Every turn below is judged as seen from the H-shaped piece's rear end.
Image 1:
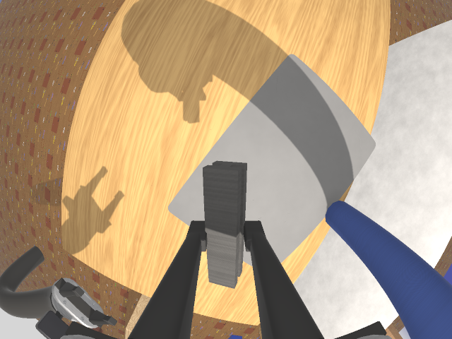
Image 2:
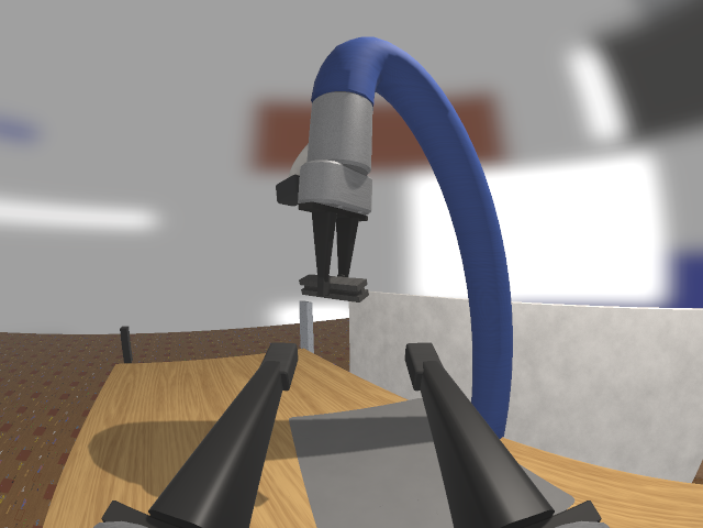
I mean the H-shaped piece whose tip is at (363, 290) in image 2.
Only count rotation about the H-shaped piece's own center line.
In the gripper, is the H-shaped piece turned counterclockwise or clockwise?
Clockwise
